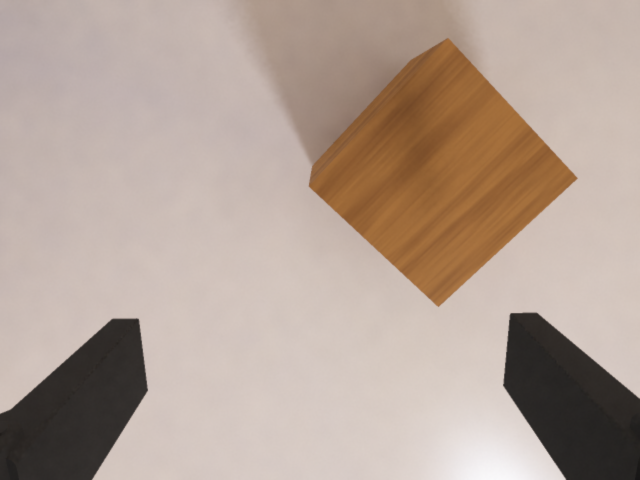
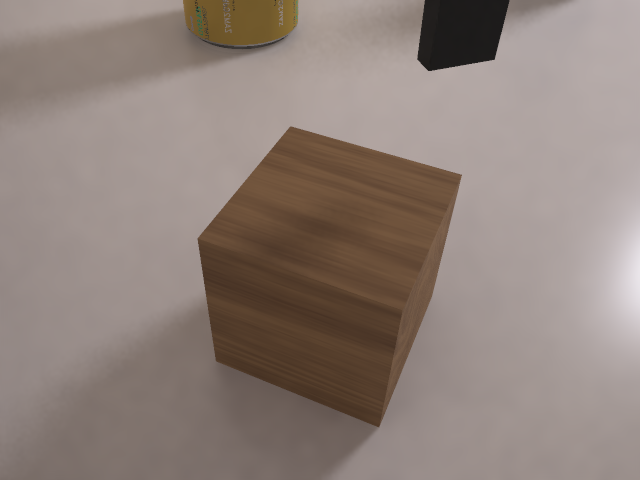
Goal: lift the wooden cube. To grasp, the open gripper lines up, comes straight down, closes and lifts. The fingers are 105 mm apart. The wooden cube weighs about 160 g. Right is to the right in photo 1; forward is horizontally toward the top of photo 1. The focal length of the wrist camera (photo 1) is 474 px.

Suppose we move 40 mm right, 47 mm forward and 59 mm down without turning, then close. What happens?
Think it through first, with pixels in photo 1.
Open fingertips: (292, 170) and (566, 165)
Their height above the table: 40 mm
Way in: clear.
The fingers overlap it by 24 mm from their tips.
Width at the pads: 89 mm
Once gripped, the pads press on it head-on.
Weight: about 160 g
Center of mass: (423, 171), 2 mm horizontally from the middle of where it's gripped
The pads can hold that.
Answer: It's held firmly, and lifts cleanly.

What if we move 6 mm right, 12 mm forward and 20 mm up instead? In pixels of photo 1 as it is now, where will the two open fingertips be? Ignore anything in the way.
(132, 354) and (566, 348)

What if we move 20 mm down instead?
(164, 326) and (483, 322)
